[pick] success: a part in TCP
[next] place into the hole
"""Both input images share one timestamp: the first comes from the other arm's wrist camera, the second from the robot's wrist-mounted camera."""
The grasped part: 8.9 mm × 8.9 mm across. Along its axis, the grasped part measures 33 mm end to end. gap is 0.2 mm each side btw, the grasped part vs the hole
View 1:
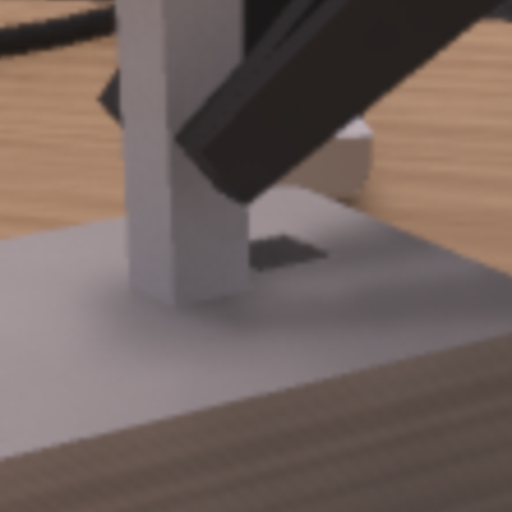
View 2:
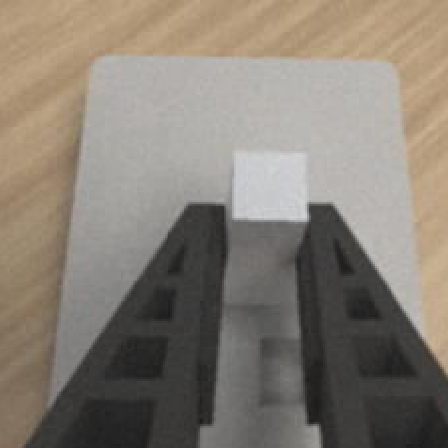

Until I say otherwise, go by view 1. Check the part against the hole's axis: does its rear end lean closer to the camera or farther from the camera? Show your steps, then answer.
Tip at x=189, y=287
20 mm back along its center line: x=181, y=94
If it were straight, that would be at x=185, y=95
The difference has a component of 1.4 px farther from the camera
At about 2.52 px/mm, that's 1.4 / 2.52 = 0.6 mm
Its rear end leans asin(0.6 / 20) = 2° that way, so its tip points closer to the camera
=> Farther
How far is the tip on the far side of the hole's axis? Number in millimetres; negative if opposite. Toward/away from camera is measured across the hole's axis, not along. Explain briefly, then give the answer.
View 1: tip at x=189, y=287, hole at x=272, y=251
View 2: tip at x=252, y=275, hole at x=292, y=371
Let g be the gap along the axis, d the offset away from view 1's camera, and s the offset to the right in view 1
s ≈ -8.7 mm
In view 1 it looks -3.6 mm out along the axis: 0.95 g + 0.31 d + 0.01 s = -3.6
In view 2 it looks -10.0 mm across the axis (right is positive): 0.97 d - 0.24 s = -10.0
Solving: g = 0.4 mm, d = -12.5 mm
=> -12.5
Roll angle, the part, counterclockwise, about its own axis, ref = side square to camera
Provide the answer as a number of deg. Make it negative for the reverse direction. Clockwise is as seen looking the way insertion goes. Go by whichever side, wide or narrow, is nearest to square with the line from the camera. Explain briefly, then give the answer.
Across its tip, its midline runs from x=151, y=296 to x=226, y=279
Square to the camera, that would run from x=145, y=289 to x=233, y=286
So it's rolled about 31° counterclockwise
=> 31
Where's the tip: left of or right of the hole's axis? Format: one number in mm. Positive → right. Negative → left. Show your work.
Tip at x=189, y=287, hole at x=272, y=251
Gap along the axis ≈ 0.3 mm
Pushed straight in, it lands at x=189, y=290
Its miss has a component of 83.7 px left
Scale that way ≈ 9.62 px/mm
Offset = 83.7 / 9.62 = 8.7 mm
=> -8.7
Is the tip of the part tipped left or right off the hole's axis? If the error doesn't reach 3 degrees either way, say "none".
none
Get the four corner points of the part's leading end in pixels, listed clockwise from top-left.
x=129, y=285, x=203, y=269, x=250, y=290, x=174, y=306
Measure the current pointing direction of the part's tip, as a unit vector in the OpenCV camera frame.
[0.02, 0.95, 0.32]
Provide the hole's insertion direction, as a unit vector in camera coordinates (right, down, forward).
[0.00, 0.94, 0.34]
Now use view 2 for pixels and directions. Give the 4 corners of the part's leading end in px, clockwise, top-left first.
x=223, y=246, x=280, y=247, x=281, y=305, x=221, y=304
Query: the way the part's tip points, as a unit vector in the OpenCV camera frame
[-0.09, 0.55, 0.83]
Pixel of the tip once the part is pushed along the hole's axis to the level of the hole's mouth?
x=251, y=276
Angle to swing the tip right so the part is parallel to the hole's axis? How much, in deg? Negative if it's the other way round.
2
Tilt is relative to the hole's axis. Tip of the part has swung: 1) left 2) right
1
